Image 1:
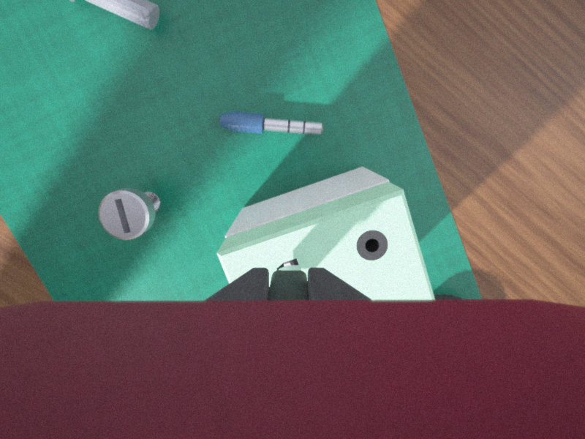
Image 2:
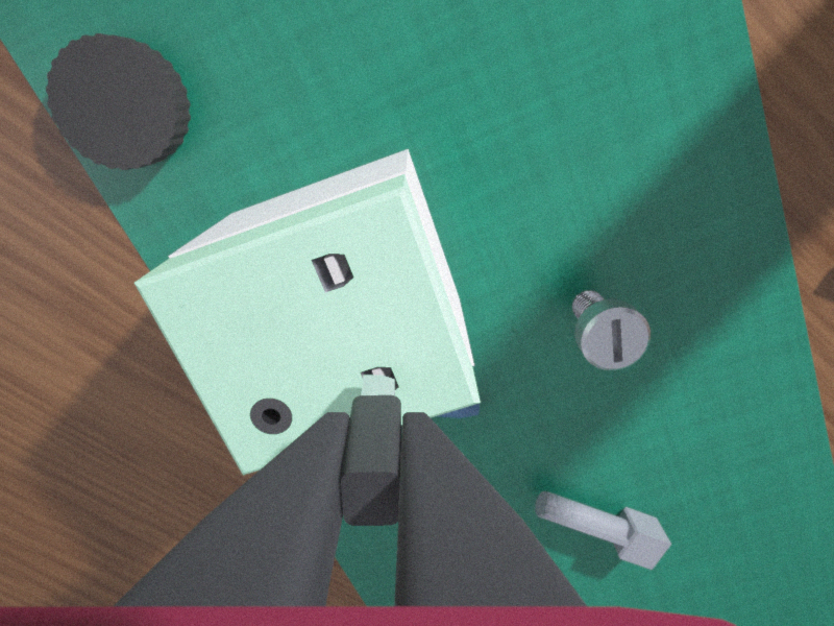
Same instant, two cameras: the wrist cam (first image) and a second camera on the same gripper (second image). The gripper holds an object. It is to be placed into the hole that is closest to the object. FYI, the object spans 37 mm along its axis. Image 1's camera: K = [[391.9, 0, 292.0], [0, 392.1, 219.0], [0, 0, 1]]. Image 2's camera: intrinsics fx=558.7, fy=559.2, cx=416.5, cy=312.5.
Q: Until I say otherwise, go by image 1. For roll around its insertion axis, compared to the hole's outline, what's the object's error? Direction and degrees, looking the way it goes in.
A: Clockwise 19°
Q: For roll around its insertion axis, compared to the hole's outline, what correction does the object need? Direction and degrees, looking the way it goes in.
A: Counterclockwise 19°
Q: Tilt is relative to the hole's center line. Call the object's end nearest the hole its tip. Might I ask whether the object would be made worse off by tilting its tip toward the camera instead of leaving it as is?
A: No
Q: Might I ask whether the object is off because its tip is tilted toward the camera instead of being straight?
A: No
